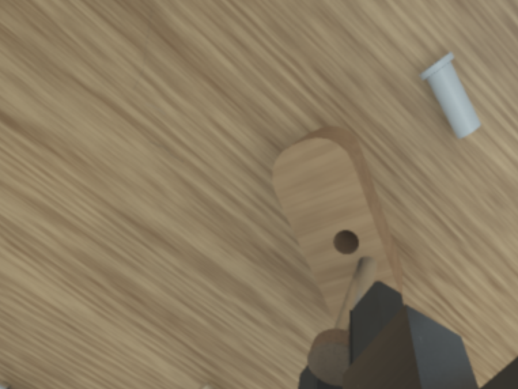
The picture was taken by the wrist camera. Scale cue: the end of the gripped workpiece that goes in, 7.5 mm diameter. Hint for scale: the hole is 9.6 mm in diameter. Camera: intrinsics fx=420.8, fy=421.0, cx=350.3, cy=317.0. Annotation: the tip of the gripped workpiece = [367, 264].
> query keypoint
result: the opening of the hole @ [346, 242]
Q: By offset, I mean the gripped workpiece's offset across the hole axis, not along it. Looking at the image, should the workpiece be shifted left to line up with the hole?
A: Yes

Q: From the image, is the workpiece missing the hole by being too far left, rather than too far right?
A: No

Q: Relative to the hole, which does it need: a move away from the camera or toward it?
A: toward

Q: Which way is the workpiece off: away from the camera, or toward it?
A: away

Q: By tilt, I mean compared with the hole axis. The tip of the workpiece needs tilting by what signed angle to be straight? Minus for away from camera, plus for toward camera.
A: -6°

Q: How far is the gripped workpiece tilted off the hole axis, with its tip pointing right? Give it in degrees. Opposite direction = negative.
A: 3
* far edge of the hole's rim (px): [343, 254]
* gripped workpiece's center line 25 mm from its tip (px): [355, 302]
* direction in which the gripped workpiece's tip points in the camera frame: [0.18, -0.59, 0.79]
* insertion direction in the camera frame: [0.11, -0.52, 0.85]
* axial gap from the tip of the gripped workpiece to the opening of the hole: 0.004 m
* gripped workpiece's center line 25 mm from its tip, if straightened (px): [361, 296]
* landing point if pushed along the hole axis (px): [368, 260]
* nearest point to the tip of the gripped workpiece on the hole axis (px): [344, 246]
